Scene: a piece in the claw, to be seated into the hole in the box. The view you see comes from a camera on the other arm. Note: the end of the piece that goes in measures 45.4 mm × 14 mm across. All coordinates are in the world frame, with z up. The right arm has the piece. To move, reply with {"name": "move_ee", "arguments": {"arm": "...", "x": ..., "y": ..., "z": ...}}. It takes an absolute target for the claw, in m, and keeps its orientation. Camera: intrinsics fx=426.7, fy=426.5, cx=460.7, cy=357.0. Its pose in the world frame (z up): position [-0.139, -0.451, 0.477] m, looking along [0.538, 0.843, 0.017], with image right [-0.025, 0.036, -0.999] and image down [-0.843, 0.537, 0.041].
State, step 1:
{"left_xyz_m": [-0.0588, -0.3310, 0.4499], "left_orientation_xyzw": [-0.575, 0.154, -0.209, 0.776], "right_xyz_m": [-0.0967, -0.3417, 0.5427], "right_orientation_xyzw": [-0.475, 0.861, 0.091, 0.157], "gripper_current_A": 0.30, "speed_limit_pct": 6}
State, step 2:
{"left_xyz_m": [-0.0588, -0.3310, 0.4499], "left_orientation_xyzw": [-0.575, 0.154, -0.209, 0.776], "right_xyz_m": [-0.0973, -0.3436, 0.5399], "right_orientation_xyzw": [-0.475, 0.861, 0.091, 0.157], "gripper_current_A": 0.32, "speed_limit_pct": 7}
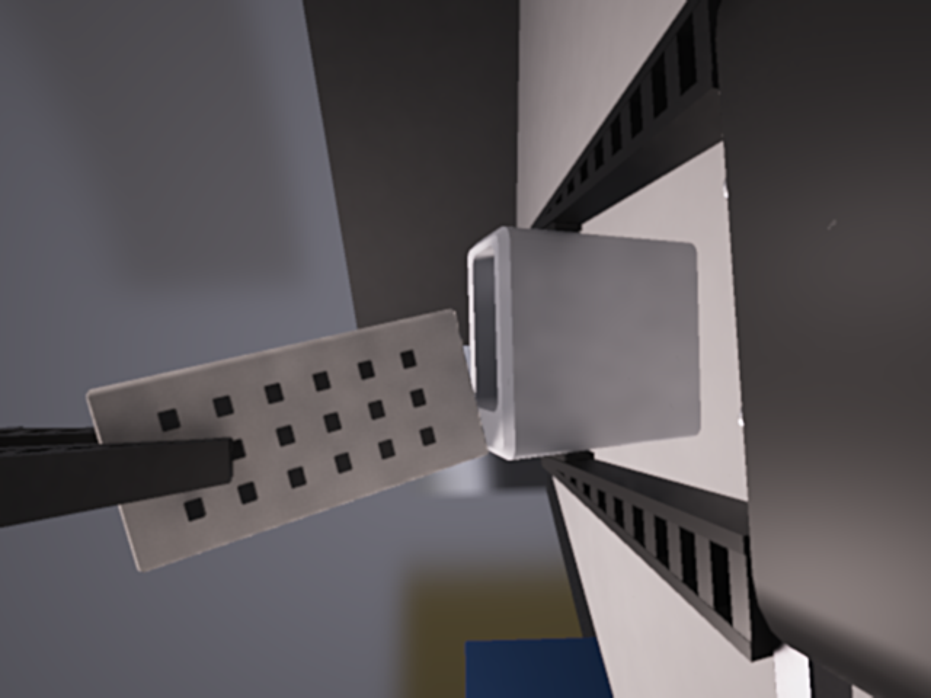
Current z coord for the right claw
0.5399 m

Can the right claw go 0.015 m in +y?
{"name": "move_ee", "arguments": {"arm": "right", "x": -0.0973, "y": -0.3286, "z": 0.5399}}
